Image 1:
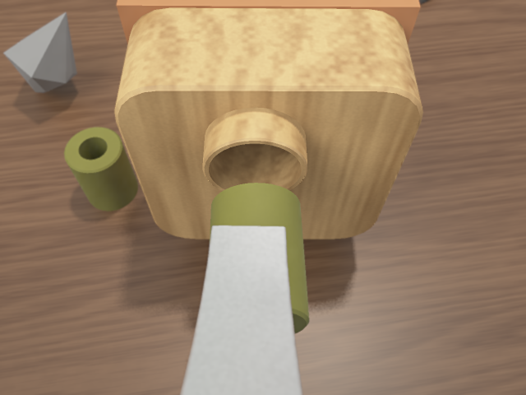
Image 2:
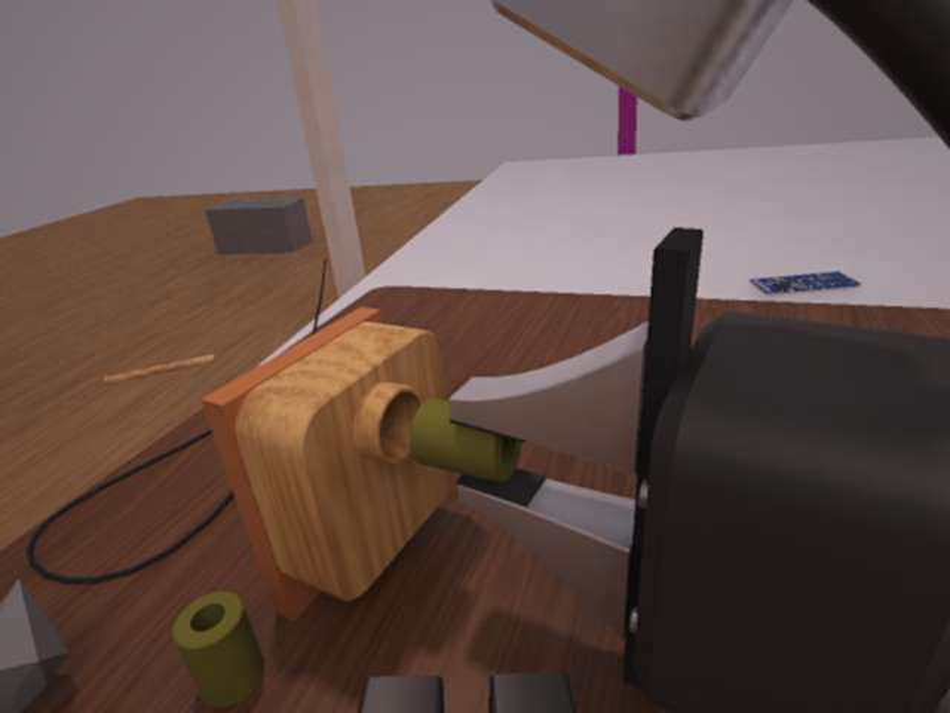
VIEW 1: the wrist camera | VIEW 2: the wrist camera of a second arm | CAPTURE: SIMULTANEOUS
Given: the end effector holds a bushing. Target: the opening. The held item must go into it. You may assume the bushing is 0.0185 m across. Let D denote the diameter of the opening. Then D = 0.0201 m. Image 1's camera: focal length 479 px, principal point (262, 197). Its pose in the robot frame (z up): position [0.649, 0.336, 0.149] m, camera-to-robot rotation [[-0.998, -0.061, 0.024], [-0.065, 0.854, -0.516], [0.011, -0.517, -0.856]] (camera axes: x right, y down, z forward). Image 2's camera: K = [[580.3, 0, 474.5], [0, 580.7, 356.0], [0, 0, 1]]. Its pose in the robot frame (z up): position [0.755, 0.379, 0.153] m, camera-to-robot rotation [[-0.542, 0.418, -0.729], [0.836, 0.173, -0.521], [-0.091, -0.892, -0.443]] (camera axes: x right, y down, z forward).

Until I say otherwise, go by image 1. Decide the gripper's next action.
It's lined up and straight, so guide it straight in.
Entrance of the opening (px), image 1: (255, 171)
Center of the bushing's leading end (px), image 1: (255, 208)
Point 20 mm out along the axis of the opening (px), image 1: (254, 256)
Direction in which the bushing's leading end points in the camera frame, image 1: [-0.02, -0.84, 0.54]
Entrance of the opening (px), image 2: (401, 425)
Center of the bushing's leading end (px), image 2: (428, 431)
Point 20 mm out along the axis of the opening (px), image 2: (462, 440)
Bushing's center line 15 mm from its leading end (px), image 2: (476, 440)
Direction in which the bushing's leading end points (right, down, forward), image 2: [-0.88, -0.11, 0.47]
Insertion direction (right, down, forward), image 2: [-0.87, -0.14, 0.47]
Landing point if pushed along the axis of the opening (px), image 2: (402, 424)
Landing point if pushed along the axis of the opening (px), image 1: (255, 171)
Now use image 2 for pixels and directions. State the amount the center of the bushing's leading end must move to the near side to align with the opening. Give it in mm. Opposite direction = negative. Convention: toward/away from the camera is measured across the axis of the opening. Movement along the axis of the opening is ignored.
0.0
